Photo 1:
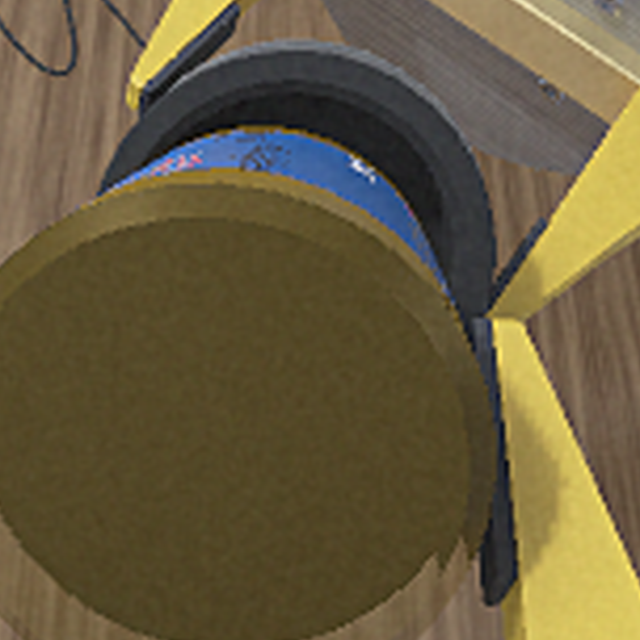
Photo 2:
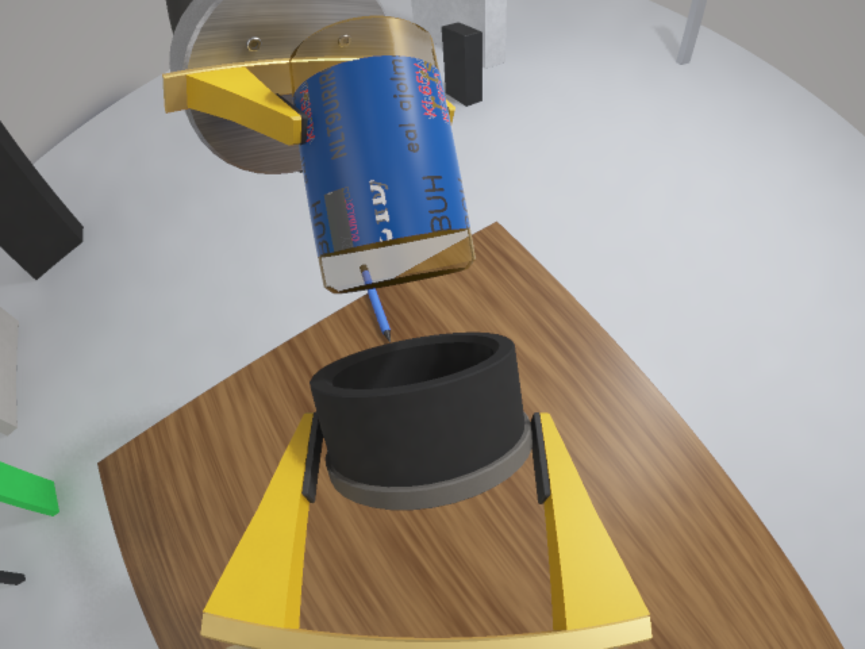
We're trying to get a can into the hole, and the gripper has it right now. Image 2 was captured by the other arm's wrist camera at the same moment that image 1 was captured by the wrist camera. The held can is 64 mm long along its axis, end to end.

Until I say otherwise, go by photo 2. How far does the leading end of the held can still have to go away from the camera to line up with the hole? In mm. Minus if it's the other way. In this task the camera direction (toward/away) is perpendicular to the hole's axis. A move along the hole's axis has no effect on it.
-2.5
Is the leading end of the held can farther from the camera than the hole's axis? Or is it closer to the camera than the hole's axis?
farther
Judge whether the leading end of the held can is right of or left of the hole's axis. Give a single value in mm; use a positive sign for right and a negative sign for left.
+1.3
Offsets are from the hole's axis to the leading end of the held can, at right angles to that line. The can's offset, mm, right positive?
1.3 mm
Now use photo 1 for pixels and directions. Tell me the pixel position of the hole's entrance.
(291, 254)
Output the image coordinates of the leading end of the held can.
(263, 295)
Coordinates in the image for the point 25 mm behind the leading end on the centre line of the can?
(247, 344)
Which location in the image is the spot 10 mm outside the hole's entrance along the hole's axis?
(288, 267)
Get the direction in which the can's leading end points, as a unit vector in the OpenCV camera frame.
[0.06, 0.00, 1.00]
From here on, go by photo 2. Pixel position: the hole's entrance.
(410, 358)
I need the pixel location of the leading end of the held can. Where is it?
(400, 279)
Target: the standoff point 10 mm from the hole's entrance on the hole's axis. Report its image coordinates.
(403, 319)
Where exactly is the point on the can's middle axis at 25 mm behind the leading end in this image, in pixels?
(383, 183)
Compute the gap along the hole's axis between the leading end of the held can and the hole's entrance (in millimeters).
19.8
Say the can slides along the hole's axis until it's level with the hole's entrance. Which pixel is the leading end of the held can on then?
(415, 354)
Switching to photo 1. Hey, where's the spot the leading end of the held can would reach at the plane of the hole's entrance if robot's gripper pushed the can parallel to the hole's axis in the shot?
(273, 266)
